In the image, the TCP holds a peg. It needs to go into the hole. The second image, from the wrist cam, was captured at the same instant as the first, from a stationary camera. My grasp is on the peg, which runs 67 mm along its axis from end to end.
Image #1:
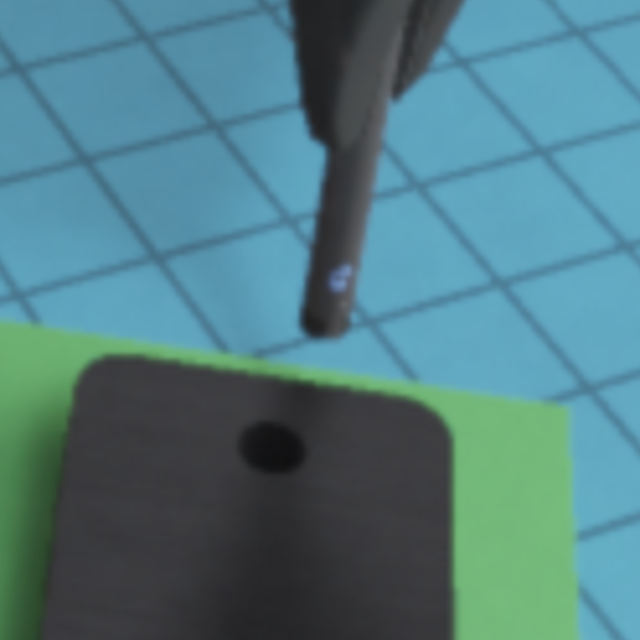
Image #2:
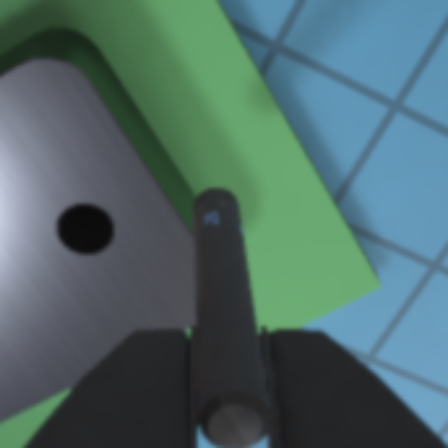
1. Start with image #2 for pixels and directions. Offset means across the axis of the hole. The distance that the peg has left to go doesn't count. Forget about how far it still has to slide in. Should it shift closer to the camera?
No
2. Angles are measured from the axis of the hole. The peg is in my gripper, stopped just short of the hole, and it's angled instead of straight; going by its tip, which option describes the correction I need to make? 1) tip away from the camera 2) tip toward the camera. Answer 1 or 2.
2
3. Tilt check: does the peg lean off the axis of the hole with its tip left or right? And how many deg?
0 degrees
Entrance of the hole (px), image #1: (271,448)
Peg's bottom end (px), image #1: (322,329)
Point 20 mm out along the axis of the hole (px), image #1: (291,359)
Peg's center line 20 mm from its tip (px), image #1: (338,236)
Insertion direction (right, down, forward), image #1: [-0.07, 0.75, 0.66]
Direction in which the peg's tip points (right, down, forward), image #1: [-0.03, 0.77, 0.63]
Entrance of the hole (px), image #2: (85,229)
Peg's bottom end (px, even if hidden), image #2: (216,206)
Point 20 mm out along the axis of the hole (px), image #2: (73,282)
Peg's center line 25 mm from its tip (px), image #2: (221,267)
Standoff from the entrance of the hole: 4.2 mm
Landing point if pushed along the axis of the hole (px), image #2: (215,196)
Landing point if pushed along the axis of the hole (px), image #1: (318,347)
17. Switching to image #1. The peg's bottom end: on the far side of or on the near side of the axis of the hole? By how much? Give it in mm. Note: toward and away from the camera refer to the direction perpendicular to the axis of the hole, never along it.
Far side, 25.2 mm
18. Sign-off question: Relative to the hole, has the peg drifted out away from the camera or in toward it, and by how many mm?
Out away from the camera, 25.2 mm
